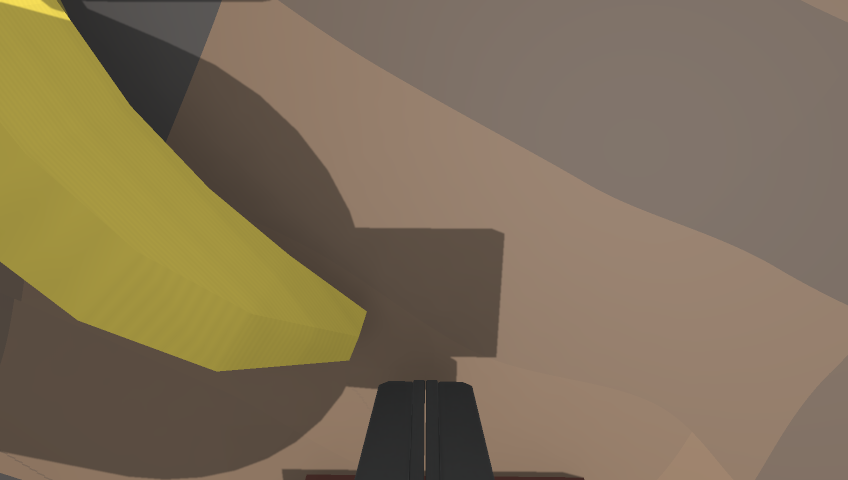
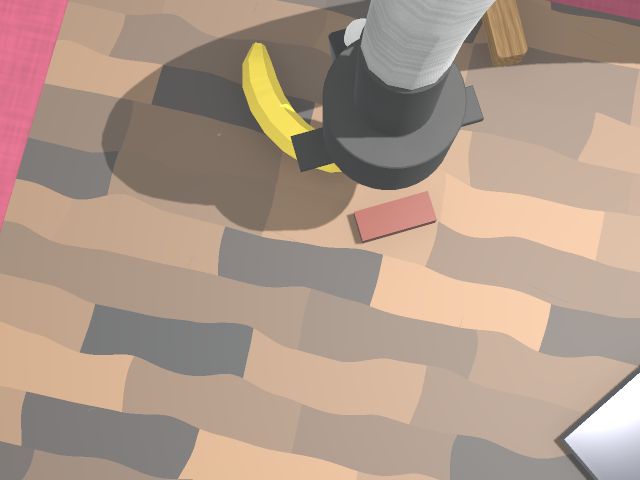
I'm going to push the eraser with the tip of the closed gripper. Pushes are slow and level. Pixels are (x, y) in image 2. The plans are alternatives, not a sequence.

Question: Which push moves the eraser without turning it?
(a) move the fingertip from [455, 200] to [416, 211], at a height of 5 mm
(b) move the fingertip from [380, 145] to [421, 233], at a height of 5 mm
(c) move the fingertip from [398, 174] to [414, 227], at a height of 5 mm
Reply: (a)

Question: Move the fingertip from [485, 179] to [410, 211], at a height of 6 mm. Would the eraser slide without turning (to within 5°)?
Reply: Yes

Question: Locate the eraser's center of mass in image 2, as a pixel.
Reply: [394, 217]

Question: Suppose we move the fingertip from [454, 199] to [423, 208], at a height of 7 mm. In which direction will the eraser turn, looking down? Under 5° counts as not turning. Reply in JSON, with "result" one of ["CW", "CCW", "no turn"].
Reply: {"result": "no turn"}

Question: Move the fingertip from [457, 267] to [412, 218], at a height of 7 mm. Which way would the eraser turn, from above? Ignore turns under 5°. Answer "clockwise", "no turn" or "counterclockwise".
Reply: counterclockwise

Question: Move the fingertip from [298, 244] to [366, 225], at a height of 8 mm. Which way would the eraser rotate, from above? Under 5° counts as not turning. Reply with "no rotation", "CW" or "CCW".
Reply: no rotation

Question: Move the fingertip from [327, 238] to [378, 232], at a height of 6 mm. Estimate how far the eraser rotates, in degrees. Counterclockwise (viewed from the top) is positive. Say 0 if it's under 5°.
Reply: 9
